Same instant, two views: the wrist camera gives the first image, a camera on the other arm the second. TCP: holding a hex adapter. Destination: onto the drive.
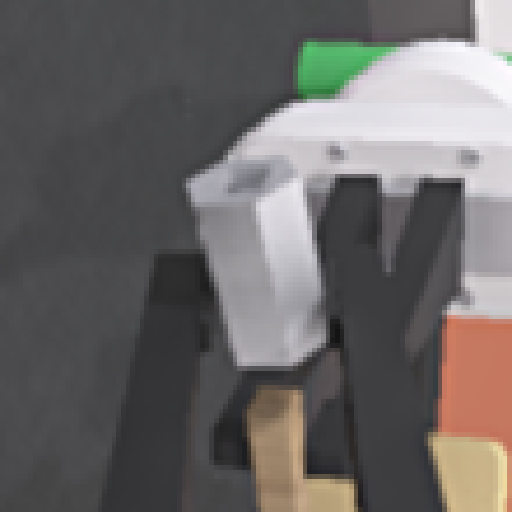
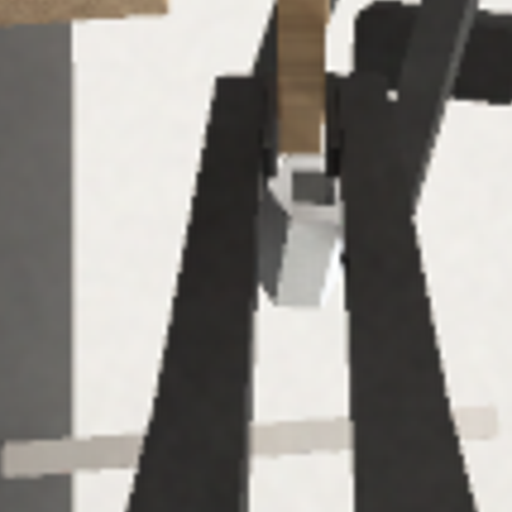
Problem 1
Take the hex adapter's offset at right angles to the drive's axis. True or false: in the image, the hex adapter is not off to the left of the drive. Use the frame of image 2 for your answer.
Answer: True

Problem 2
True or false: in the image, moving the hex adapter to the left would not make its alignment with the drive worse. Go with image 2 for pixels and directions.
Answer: True

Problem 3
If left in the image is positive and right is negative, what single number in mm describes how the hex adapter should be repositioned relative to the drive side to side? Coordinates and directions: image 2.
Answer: +2 mm

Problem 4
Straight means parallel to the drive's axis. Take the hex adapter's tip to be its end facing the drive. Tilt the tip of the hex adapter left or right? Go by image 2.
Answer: Left
